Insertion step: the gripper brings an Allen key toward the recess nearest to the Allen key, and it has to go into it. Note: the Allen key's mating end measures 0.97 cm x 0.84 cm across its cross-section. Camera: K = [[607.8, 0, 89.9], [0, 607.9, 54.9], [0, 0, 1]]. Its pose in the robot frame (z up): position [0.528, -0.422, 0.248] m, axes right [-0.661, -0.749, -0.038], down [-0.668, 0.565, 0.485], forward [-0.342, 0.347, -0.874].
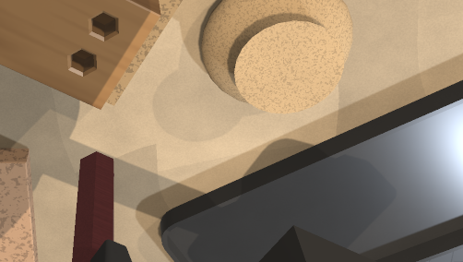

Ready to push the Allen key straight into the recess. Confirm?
Yes. It's lined up and straight, so guide it straight in.
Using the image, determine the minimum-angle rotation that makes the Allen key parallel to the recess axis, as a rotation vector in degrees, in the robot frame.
[0, 0, 0]
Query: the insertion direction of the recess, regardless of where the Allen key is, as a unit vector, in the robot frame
[0.00, 0.00, -1.00]
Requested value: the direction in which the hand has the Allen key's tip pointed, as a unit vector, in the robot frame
[0.00, 0.00, -1.00]
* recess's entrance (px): x=103, y=26
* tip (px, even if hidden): x=97, y=165
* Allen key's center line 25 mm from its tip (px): x=94, y=238
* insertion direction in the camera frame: [0.04, -0.49, 0.87]
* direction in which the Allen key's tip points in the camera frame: [0.04, -0.48, 0.87]
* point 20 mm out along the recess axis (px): x=102, y=52
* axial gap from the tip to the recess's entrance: 80 mm
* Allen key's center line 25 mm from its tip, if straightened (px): x=94, y=238
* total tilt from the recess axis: 0 degrees
